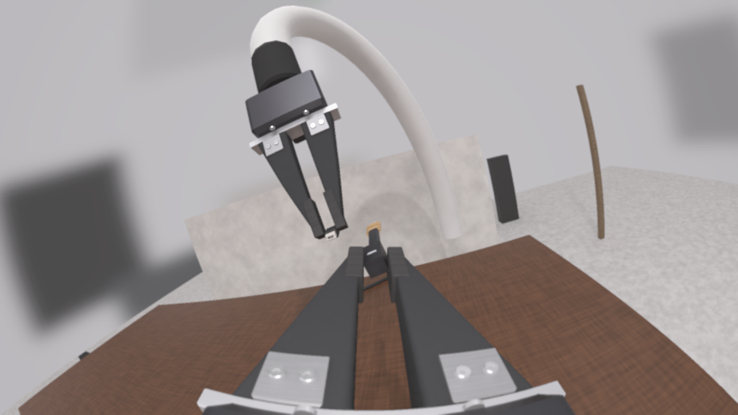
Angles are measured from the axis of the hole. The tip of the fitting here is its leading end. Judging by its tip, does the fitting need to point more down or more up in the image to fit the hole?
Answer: down
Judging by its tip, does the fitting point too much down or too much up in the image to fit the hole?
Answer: up
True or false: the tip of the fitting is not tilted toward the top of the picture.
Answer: False
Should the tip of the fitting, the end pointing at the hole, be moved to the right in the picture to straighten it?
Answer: No
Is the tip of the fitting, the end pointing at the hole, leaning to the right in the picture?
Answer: Yes
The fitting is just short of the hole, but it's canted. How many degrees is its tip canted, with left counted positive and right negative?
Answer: -3°
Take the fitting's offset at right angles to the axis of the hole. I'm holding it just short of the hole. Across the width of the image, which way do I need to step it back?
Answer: To the left.
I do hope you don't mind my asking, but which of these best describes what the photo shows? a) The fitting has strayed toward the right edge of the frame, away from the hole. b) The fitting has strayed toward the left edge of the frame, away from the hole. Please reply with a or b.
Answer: a
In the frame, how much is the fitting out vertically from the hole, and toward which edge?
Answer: 11.4 mm, toward the top edge
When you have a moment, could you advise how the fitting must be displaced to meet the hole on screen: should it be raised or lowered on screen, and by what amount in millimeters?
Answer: Lowered, 11.4 mm
